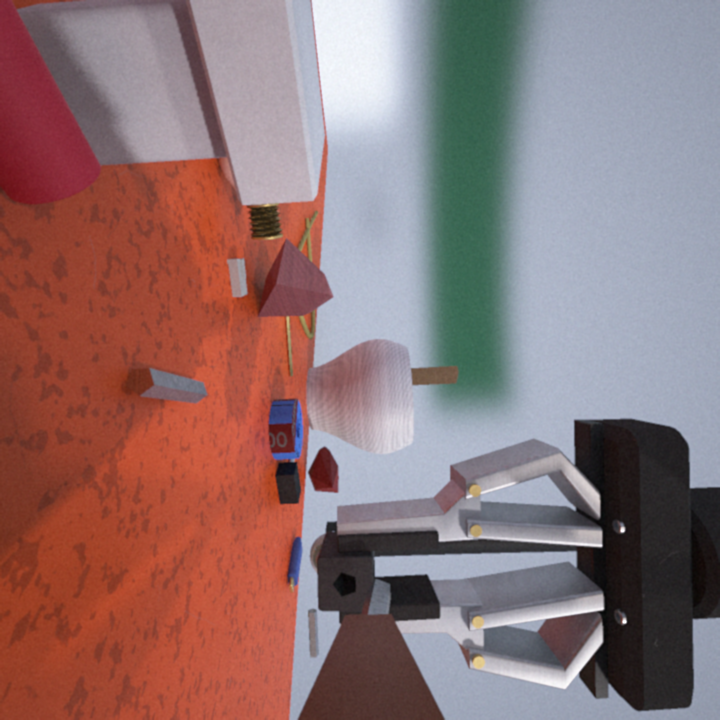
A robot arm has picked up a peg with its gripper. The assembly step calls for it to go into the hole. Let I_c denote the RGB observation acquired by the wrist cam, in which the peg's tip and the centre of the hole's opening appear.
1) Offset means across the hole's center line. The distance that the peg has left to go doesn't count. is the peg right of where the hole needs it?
yes

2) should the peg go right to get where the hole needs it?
no

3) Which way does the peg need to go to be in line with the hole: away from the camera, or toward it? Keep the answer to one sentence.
It needs to go away from the camera.

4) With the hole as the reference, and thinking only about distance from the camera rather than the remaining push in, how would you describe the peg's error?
Closer to the camera than the target

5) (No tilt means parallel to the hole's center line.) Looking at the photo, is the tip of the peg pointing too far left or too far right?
It's pointing too far right.

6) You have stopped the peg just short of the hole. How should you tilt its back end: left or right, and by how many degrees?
Right, 6°

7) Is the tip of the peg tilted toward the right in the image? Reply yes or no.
yes
